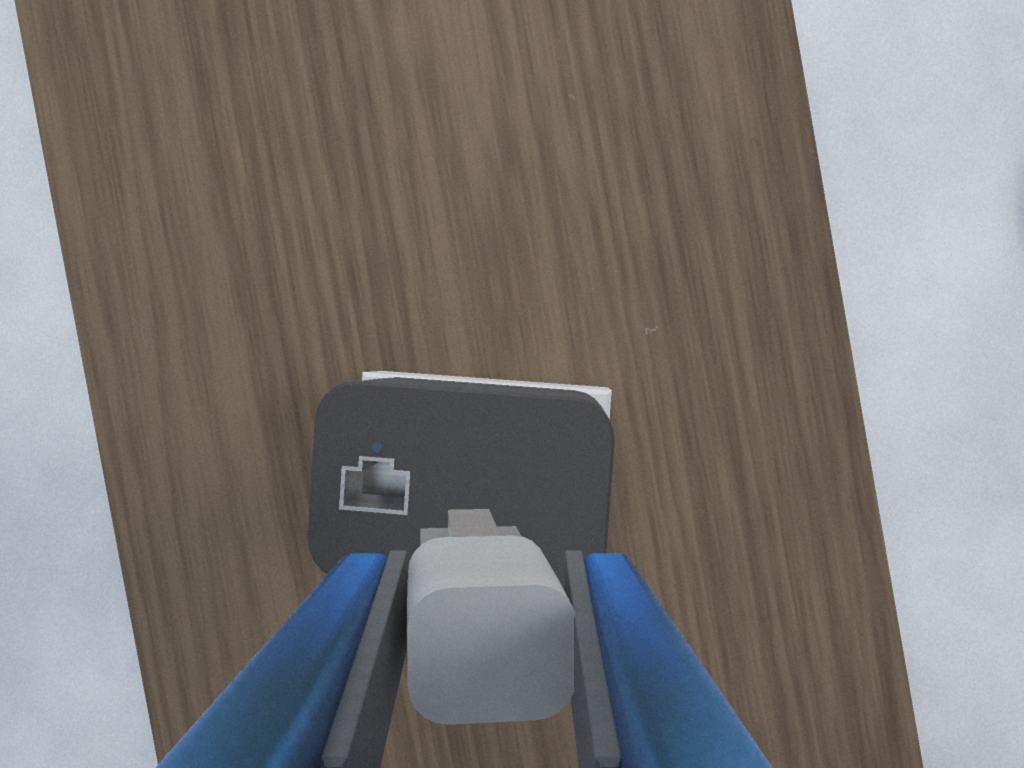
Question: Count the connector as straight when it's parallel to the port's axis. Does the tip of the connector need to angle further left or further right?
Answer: Further right
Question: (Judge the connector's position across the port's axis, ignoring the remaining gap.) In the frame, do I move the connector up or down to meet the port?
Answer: down
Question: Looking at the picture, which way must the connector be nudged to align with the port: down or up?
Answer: Down
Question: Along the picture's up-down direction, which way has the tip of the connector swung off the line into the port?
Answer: Upward
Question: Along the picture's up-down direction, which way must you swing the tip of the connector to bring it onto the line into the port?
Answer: Downward
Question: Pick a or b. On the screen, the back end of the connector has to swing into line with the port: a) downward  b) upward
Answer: b
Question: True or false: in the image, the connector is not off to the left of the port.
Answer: True
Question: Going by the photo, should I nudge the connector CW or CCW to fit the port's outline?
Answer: Nudge it 4° CW.
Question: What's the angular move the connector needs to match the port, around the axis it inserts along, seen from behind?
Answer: 4 degrees clockwise
